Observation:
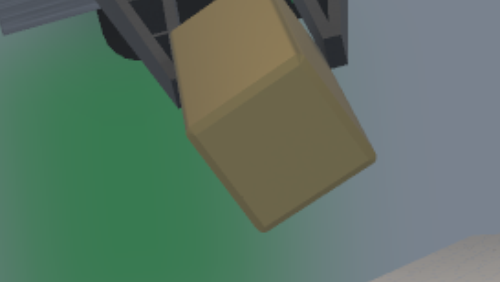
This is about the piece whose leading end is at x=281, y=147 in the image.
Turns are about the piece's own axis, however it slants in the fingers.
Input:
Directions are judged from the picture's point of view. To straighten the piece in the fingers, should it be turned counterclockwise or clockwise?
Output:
clockwise
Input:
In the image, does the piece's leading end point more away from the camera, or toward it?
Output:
toward
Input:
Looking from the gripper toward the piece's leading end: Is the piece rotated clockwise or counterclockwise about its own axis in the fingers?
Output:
clockwise
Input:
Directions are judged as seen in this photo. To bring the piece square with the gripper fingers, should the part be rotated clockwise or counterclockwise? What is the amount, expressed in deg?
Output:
clockwise, 21°
